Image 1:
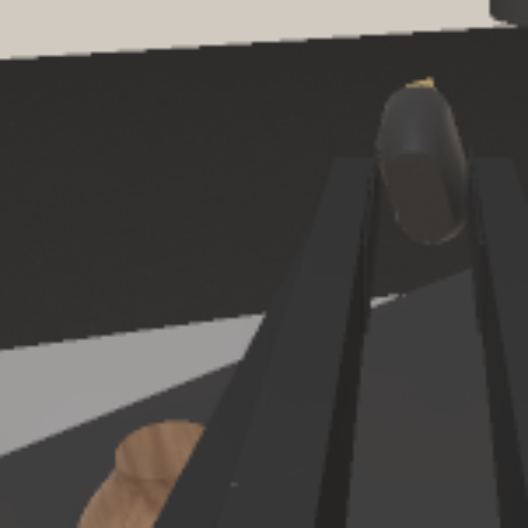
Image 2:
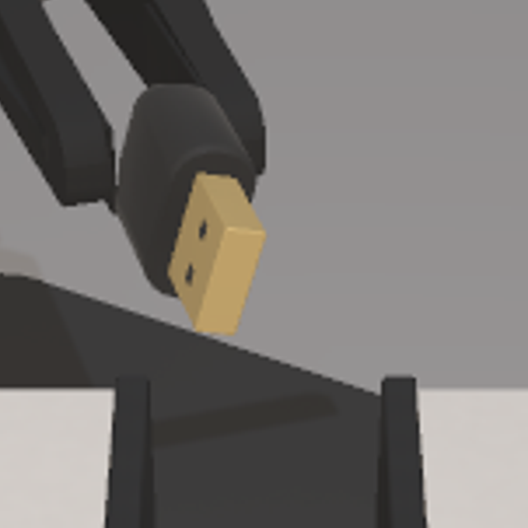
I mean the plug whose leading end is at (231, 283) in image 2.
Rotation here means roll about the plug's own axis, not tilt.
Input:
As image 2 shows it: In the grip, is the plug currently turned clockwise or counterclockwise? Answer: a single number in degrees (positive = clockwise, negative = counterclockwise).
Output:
17

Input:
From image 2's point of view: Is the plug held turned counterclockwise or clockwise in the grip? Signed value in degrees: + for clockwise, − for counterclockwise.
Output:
17

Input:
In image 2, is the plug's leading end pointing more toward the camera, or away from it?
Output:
toward

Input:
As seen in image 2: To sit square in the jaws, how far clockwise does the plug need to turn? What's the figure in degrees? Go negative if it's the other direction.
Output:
-17

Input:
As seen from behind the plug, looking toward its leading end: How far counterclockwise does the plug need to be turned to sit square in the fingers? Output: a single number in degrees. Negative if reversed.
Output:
-17
